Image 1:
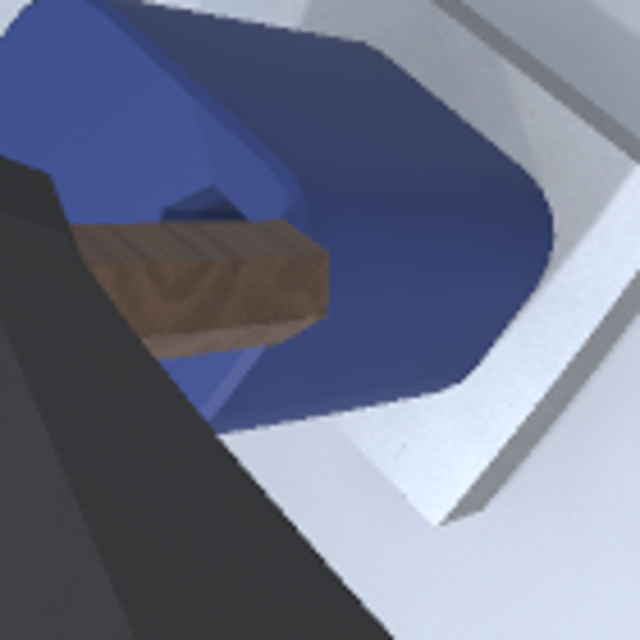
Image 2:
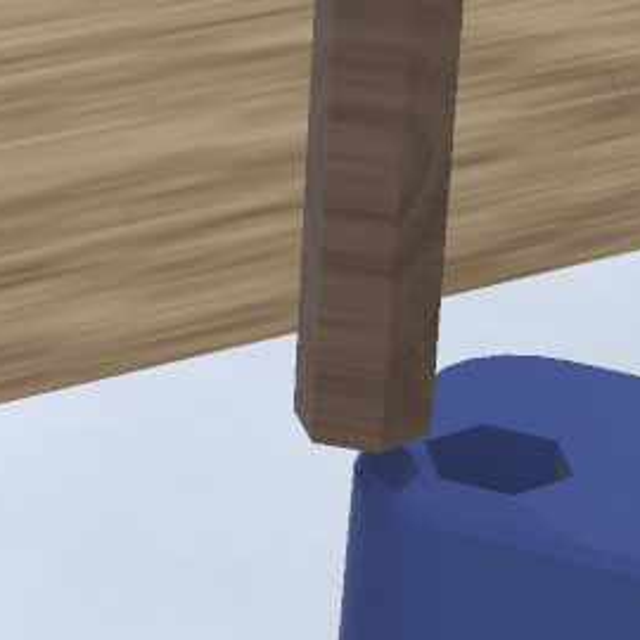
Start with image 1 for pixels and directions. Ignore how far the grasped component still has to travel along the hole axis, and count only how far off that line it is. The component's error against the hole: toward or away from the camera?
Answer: Toward
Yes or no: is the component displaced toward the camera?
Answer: Yes
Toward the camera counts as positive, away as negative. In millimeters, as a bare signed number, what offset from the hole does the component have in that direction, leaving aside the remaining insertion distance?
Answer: 12.4
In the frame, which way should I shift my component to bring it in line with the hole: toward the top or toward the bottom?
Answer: top
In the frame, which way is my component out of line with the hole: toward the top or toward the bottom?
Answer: bottom
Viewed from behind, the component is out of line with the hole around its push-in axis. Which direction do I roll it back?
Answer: Clockwise
